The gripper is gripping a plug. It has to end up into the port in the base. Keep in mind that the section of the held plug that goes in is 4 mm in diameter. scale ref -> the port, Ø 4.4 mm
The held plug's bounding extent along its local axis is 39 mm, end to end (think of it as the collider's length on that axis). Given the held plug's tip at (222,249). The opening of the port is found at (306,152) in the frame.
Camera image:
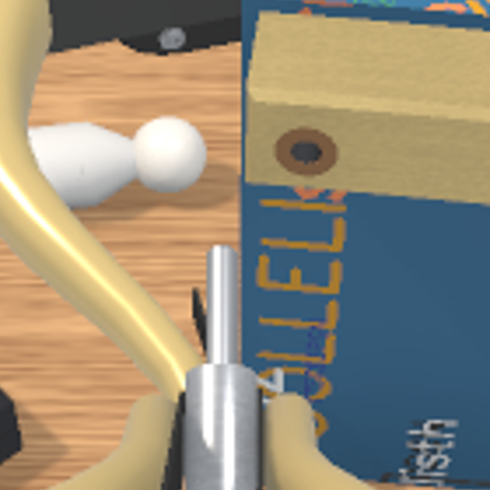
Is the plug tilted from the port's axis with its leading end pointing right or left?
Left
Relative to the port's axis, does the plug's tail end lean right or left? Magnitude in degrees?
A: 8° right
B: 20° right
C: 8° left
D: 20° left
A
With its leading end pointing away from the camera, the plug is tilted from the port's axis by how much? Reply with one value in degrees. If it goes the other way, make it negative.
-17
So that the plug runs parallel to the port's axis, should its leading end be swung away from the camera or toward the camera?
Away
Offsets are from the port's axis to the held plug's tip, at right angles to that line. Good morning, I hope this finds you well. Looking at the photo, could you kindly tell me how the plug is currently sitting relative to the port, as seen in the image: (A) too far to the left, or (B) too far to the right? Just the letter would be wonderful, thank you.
A
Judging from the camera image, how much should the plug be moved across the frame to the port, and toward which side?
9 mm toward the right
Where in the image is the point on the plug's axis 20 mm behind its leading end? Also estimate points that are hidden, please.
(221,391)
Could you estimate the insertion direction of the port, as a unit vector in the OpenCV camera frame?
[0.14, -0.75, 0.64]
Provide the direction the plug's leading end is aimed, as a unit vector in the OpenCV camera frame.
[0.02, -0.92, 0.40]
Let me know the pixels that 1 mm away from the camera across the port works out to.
5.3
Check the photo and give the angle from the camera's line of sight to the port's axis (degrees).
41
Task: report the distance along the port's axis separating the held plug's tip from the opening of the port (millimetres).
22
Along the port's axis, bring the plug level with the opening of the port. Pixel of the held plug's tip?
(241,143)
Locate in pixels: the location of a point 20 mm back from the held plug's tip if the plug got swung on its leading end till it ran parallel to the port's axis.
(201,366)
